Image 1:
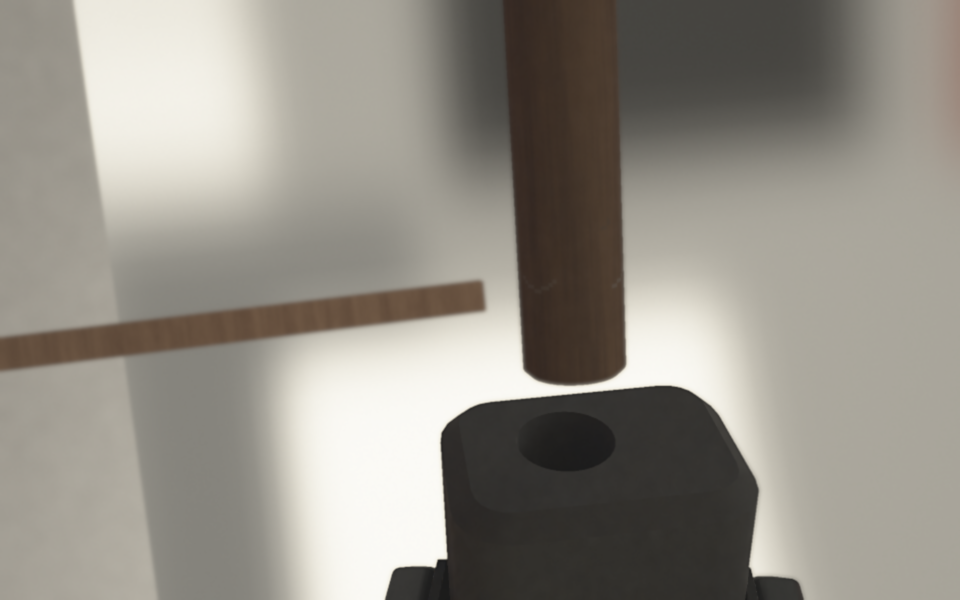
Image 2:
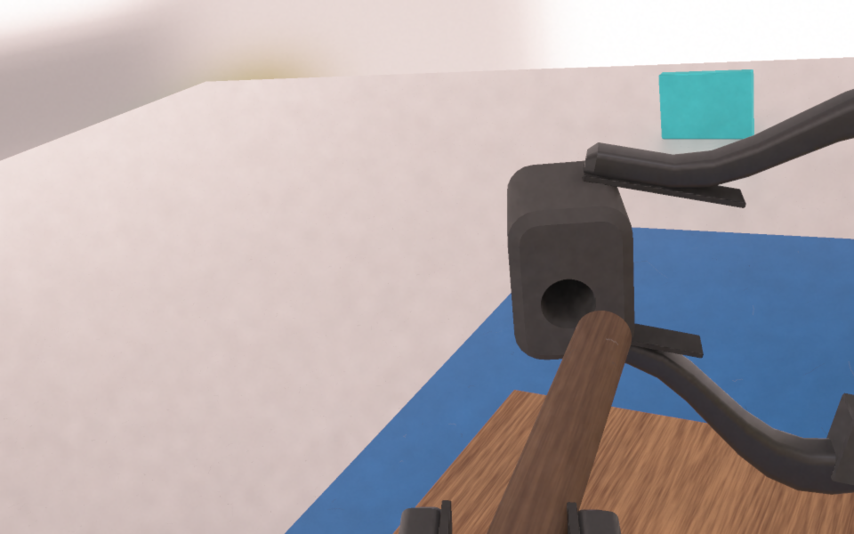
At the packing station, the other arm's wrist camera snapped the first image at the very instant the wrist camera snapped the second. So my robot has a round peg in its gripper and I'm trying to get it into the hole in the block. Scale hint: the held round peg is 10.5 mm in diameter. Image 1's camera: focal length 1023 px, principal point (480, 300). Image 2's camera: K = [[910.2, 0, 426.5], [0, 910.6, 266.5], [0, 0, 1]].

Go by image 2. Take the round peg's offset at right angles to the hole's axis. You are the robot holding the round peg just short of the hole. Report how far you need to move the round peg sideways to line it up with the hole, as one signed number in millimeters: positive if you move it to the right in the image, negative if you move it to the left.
-5.7 mm

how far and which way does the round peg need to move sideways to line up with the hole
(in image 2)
5.7 mm left

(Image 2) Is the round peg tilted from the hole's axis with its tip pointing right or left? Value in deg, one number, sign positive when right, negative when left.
15
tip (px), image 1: (574, 371)
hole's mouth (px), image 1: (565, 440)
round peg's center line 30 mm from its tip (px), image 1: (561, 68)
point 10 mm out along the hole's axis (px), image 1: (566, 365)
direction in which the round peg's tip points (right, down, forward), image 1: [0.06, 0.97, 0.24]
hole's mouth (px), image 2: (568, 304)
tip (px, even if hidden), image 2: (604, 333)
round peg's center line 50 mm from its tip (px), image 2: (543, 496)
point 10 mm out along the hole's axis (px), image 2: (571, 326)
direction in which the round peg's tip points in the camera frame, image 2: [0.34, -0.40, 0.85]
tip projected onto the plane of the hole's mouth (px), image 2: (597, 304)
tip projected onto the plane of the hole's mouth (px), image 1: (572, 473)

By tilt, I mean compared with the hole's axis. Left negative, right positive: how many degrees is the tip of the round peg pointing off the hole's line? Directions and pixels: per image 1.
3°
